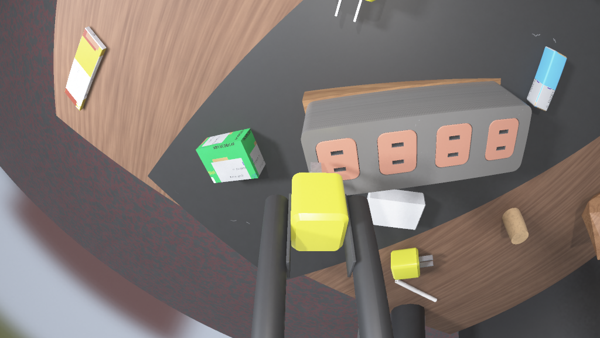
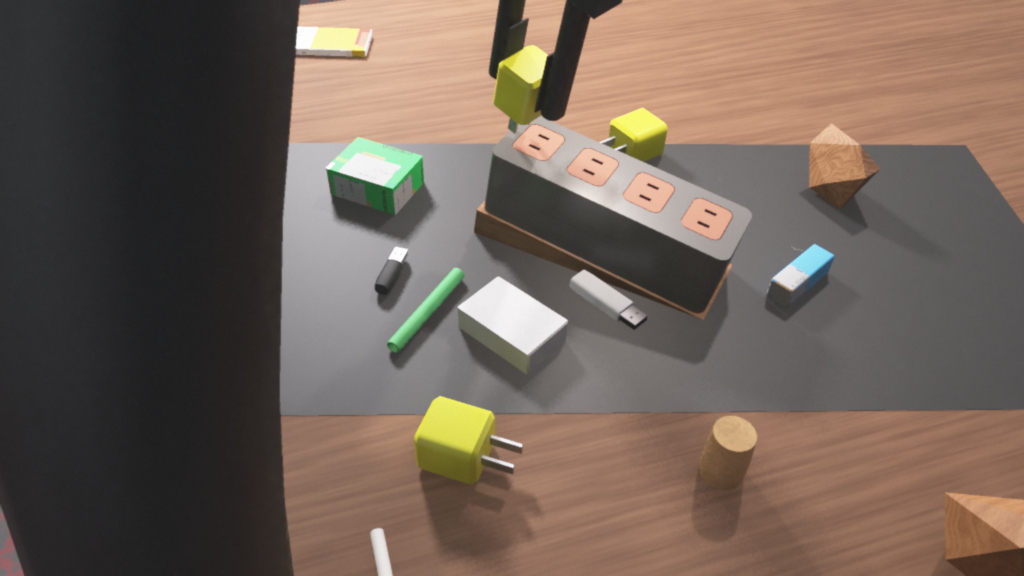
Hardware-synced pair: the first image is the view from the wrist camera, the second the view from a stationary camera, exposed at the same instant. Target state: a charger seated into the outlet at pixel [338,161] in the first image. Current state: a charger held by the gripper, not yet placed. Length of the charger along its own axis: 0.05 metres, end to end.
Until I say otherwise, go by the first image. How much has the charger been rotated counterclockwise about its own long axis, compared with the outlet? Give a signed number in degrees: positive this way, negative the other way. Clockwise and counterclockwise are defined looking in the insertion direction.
-14

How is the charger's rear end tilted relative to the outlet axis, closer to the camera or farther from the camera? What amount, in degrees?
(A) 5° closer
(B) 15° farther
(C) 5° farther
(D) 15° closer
C

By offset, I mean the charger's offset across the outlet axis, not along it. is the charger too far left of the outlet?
yes

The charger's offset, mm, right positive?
-14.4 mm

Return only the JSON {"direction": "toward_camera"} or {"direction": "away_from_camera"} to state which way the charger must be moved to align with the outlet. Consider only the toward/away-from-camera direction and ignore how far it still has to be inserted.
{"direction": "toward_camera"}

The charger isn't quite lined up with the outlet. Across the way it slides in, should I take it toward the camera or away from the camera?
toward

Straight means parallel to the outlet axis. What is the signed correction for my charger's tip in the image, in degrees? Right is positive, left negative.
5°
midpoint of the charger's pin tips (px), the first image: [315, 170]
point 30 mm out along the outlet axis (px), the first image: [339, 192]
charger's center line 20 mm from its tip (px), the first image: [316, 194]
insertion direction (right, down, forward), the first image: [0.09, -0.58, 0.81]
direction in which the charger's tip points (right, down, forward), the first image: [0.00, -0.65, 0.76]
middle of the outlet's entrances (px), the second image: [539, 142]
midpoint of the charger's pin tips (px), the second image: [518, 126]
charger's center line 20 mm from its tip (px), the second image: [523, 102]
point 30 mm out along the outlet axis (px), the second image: [547, 102]
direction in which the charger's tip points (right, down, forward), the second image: [-0.14, 0.56, 0.82]
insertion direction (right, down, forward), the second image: [-0.13, 0.66, 0.74]
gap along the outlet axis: 5.4 mm
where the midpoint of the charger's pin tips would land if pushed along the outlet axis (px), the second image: [517, 133]
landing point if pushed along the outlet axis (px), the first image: [315, 165]

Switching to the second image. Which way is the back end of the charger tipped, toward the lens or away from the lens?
Toward the lens

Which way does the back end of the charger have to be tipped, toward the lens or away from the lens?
Away from the lens
